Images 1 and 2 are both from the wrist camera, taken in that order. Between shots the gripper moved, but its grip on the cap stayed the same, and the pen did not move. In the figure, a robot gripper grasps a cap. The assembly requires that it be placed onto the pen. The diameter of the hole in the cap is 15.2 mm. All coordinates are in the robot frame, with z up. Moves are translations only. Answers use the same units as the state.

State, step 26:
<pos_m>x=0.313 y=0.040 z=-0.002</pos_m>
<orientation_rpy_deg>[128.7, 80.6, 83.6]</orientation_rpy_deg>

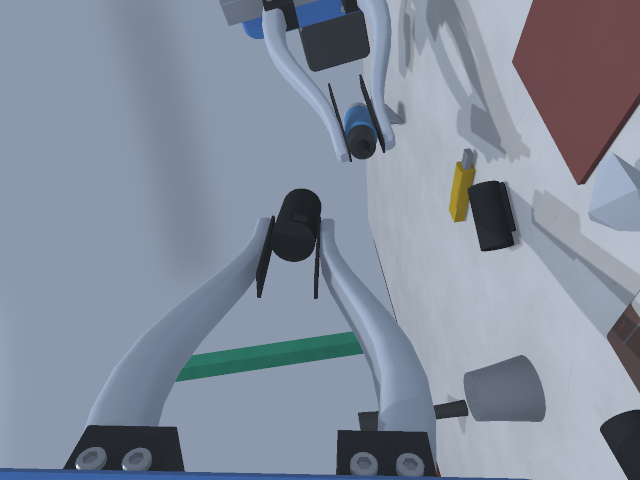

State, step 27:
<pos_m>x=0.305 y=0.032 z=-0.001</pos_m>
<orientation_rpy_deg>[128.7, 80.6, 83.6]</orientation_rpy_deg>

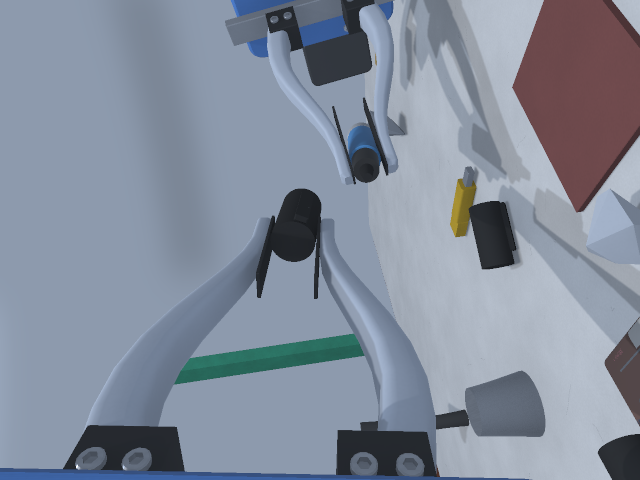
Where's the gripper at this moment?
x=0.305 y=0.032 z=-0.001
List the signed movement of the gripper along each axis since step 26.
x=-0.008 y=-0.008 z=0.001
